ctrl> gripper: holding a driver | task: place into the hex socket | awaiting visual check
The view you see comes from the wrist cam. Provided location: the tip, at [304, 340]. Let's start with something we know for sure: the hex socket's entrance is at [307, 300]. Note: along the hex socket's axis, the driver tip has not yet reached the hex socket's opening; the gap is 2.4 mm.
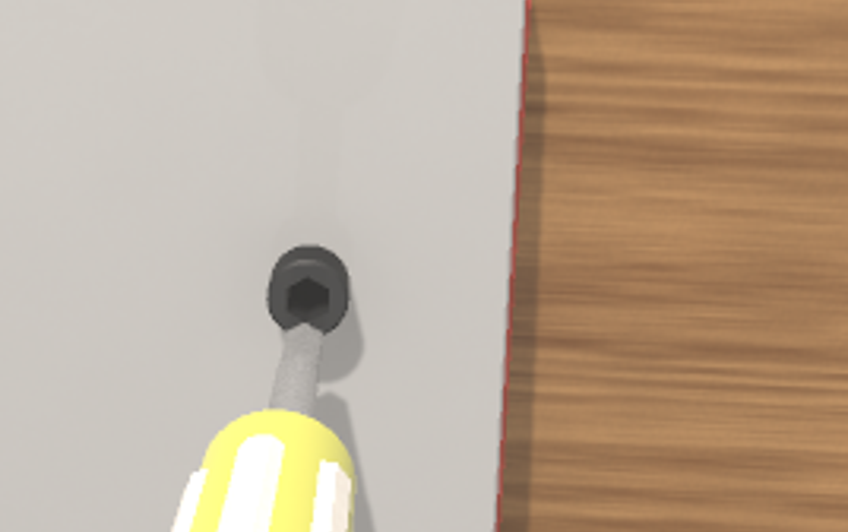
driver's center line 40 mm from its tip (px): [273, 505]
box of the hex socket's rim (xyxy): [286, 278, 328, 321]
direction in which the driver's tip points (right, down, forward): [0.13, -0.35, 0.93]
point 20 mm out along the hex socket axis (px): [298, 362]
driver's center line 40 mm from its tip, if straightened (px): [282, 496]
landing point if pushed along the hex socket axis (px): [305, 333]

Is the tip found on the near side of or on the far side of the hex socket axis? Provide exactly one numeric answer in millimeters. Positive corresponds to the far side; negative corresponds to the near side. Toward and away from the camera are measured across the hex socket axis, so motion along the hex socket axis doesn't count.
3.8

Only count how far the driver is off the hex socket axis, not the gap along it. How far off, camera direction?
3.8 mm too far from the camera.

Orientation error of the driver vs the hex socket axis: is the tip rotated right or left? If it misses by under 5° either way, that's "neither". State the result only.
neither

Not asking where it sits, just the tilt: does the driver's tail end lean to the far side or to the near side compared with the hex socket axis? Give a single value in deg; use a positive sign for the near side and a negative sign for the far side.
-1.4
